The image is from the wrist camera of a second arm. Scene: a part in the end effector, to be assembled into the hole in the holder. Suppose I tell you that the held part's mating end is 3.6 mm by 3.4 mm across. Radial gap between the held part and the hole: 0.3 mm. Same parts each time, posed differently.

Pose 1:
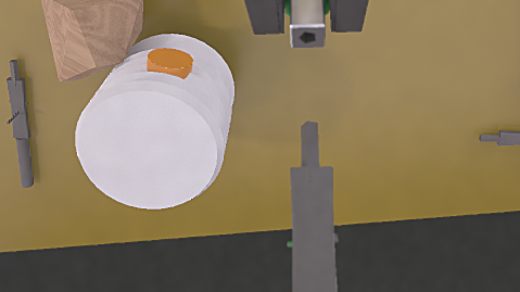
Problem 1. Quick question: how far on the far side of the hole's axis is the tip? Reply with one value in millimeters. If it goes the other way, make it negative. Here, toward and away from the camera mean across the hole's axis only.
0.0

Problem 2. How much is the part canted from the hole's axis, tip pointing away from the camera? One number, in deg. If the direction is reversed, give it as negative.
0.0

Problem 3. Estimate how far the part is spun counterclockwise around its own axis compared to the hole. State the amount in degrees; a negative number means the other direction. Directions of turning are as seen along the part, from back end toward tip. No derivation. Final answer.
0.0
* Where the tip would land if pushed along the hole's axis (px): (307, 37)
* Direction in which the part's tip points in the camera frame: [-0.01, -0.72, 0.69]

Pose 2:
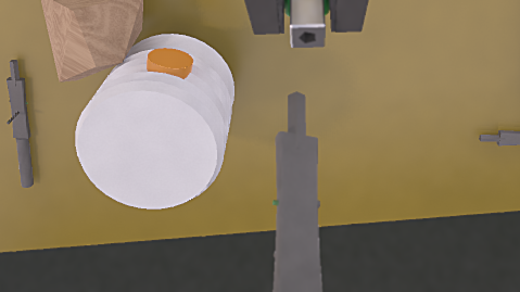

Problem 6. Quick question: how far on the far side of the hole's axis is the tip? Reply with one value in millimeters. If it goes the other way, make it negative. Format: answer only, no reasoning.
-1.5

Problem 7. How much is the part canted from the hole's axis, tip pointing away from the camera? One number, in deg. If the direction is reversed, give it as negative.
0.0

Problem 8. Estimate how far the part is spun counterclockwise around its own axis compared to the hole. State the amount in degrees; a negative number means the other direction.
-21.0
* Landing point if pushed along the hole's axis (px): (296, 33)
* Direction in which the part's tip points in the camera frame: [-0.01, -0.72, 0.69]

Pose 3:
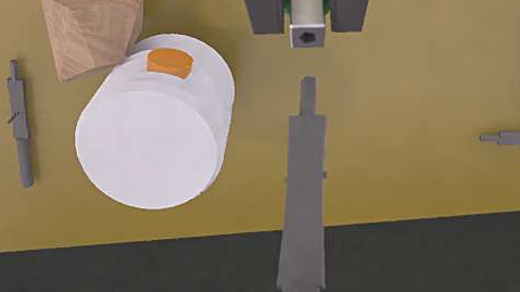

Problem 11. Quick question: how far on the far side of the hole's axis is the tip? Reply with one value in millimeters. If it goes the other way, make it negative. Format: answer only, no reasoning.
3.8

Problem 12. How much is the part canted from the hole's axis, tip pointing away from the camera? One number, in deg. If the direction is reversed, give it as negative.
-2.9

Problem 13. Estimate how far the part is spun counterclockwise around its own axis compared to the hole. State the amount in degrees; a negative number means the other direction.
7.3
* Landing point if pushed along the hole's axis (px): (308, 48)
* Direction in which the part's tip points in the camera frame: [0.05, -0.76, 0.65]

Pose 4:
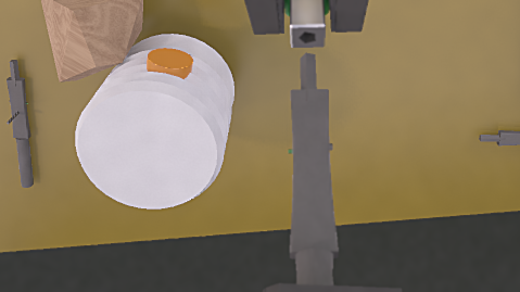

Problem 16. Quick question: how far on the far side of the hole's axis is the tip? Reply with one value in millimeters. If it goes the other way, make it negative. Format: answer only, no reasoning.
0.0

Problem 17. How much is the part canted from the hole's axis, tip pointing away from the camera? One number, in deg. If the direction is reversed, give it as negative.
0.1

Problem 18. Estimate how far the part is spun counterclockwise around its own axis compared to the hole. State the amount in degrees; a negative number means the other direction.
0.0
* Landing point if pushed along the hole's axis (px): (308, 37)
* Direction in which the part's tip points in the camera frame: [-0.01, -0.72, 0.69]

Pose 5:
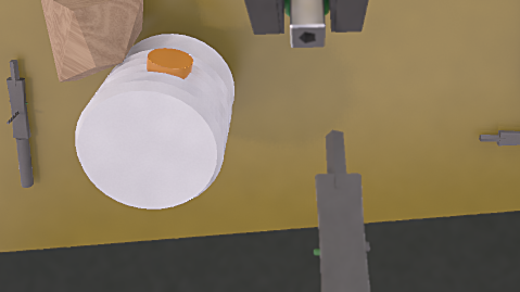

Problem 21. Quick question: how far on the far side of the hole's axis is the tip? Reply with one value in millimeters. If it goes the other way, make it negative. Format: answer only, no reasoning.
-2.4

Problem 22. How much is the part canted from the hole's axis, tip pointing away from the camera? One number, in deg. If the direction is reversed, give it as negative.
9.2

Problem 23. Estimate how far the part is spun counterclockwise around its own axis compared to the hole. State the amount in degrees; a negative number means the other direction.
-0.2
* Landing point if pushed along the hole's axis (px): (328, 29)
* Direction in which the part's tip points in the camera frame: [0.00, -0.61, 0.80]
